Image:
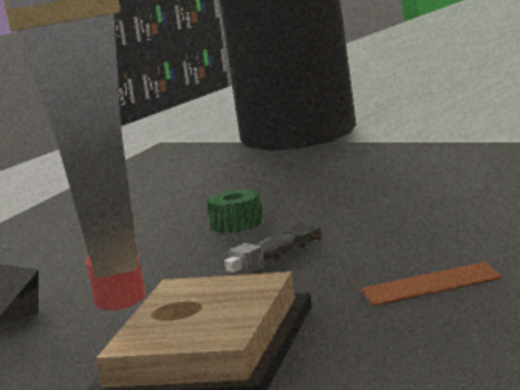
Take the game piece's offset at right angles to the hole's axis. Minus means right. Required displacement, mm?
-21.3 mm
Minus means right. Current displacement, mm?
21.3 mm
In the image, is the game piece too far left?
Yes
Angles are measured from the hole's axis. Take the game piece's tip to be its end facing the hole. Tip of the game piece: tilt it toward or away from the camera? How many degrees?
Toward, 5°
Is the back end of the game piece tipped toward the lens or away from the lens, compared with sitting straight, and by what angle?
Toward the lens, 5°
